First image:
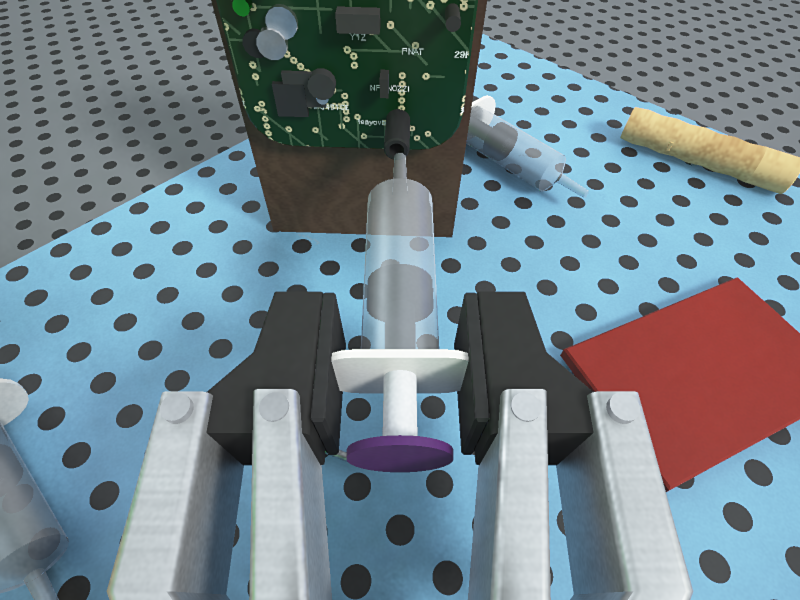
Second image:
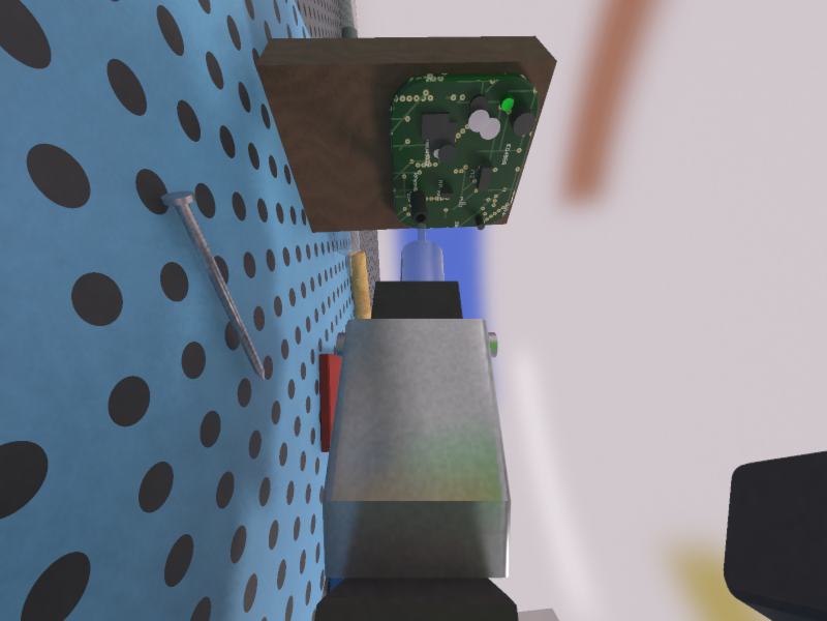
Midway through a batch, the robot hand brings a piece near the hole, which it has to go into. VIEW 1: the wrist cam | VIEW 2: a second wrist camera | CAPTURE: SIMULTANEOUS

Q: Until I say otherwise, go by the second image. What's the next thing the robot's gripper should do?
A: Swing the piece's rear end 5° right, pivoting on its tip. Move the piece 1 mm to the near side. Then push it straight in.
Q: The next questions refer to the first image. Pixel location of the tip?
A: (400, 157)
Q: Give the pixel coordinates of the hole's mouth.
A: (396, 150)
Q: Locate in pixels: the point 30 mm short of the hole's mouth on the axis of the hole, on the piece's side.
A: (391, 235)
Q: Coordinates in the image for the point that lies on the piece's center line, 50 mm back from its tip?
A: (400, 334)
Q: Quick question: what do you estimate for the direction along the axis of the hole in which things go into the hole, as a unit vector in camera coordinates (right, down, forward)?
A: [0.03, -0.80, 0.60]
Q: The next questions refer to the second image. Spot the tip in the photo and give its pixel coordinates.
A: (421, 225)
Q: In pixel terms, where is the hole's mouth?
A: (420, 218)
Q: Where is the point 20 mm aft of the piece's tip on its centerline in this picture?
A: (421, 265)
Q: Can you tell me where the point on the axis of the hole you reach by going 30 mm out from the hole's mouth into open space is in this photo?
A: (428, 276)
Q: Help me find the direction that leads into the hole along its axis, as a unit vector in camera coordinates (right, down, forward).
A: [-0.08, -0.83, 0.56]
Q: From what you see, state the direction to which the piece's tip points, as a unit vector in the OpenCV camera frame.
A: [0.00, -0.85, 0.53]
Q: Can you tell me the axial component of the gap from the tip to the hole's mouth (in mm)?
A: 3 mm
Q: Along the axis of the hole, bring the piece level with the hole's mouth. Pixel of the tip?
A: (420, 220)
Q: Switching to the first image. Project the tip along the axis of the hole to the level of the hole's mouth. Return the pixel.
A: (400, 149)
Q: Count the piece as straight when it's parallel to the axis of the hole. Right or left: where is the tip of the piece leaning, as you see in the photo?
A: left
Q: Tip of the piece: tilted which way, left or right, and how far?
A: 2° to the left
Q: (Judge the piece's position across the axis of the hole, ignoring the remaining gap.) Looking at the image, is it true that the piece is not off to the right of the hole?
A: No
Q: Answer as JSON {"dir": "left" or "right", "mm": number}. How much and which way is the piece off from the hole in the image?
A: {"dir": "right", "mm": 1}
